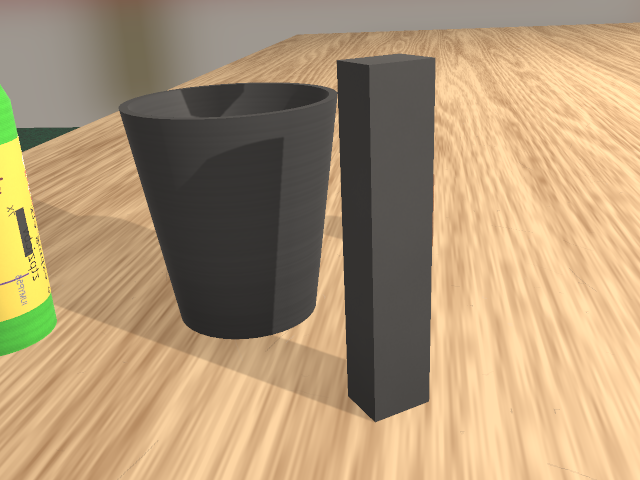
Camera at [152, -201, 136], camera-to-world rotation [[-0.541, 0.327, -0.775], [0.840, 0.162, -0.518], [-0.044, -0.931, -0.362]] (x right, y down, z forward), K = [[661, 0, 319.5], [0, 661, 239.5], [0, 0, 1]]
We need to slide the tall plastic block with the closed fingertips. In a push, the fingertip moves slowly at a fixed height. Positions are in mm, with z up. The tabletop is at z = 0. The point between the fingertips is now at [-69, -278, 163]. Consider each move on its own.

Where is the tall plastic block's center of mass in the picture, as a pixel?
[386, 245]

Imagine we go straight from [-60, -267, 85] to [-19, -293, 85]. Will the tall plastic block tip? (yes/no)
yes

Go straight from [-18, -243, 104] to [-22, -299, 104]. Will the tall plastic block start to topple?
Yes
